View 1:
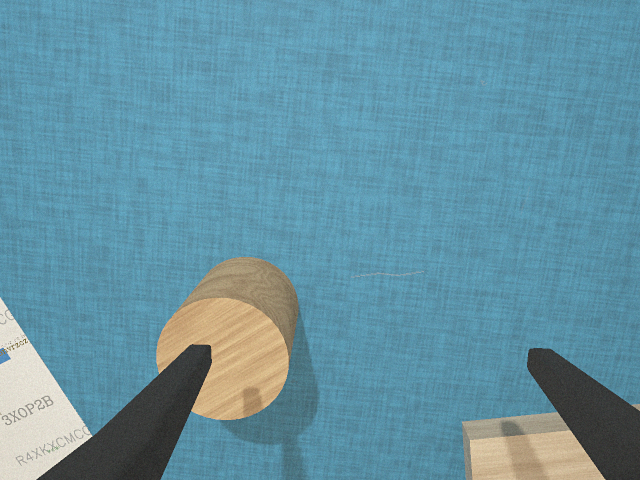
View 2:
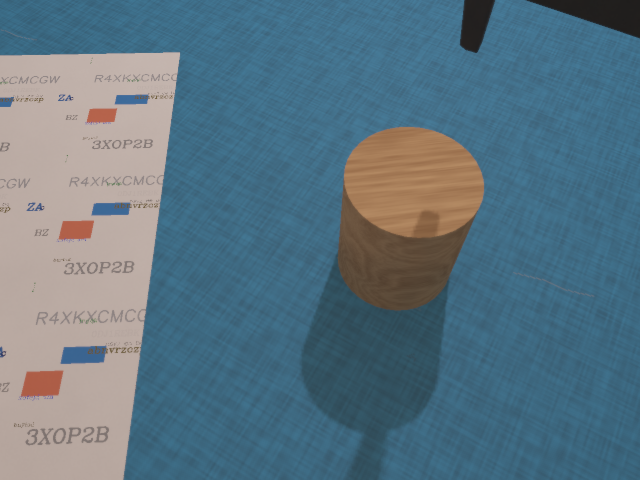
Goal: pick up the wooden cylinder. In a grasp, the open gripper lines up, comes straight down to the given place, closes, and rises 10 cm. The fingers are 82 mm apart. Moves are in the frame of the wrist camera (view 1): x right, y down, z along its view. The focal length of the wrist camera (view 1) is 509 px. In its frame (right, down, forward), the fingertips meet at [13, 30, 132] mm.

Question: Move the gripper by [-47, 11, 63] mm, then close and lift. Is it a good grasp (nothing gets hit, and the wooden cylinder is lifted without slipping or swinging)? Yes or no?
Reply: Yes

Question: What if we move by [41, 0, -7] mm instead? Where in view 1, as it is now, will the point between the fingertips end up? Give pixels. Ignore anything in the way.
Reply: [539, 363]

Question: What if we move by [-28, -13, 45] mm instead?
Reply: [276, 288]
